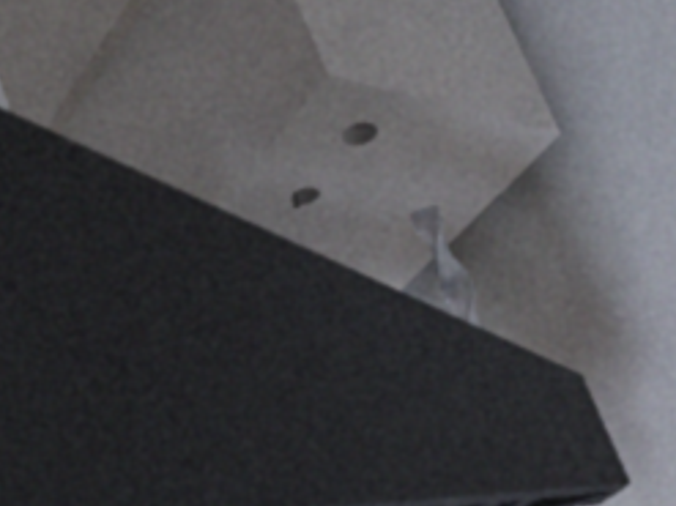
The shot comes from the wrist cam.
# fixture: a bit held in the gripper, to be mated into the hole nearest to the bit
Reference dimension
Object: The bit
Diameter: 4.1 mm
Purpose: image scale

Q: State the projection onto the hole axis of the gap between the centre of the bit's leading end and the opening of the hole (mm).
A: 11 mm
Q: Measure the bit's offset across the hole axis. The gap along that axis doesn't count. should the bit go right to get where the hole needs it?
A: no
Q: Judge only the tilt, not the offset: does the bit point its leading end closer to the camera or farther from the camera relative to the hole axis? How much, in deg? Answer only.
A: Closer, 2°
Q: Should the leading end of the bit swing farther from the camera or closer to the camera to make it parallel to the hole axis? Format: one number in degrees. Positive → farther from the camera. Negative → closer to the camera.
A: 2
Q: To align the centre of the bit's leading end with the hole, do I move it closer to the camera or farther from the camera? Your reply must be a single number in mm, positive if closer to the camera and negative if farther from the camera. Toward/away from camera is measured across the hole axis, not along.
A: 2
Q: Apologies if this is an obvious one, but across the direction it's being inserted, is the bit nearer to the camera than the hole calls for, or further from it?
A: further
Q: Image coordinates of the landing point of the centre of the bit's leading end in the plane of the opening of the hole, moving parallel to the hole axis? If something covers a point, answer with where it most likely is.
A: [390, 135]
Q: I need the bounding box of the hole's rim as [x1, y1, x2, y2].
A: [341, 122, 377, 145]
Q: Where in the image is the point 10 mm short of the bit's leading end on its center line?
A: [454, 280]
